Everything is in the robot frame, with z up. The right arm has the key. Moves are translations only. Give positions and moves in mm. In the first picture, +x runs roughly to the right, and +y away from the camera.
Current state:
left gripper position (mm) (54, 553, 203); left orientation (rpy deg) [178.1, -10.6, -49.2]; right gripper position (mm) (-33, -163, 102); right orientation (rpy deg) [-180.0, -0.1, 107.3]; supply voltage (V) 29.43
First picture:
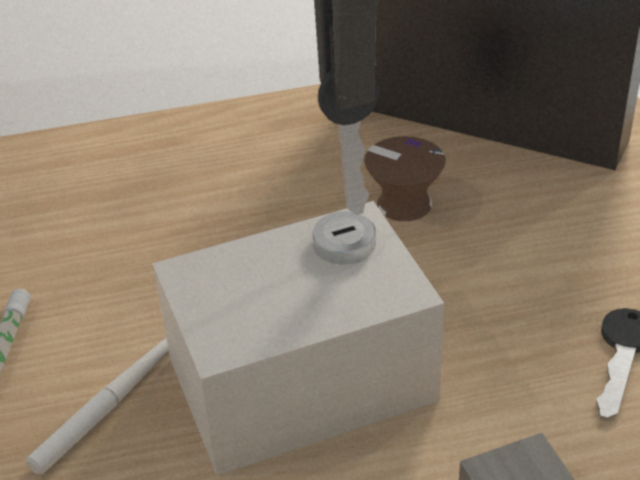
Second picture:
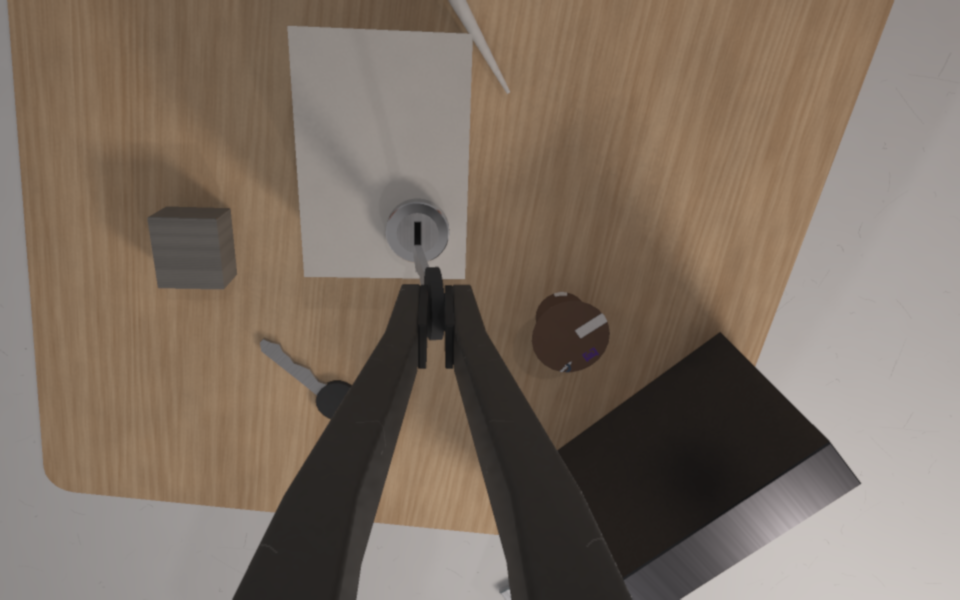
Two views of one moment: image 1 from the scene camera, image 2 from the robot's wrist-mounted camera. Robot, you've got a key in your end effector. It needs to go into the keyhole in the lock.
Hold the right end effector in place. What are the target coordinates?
(-33, -163, 102)
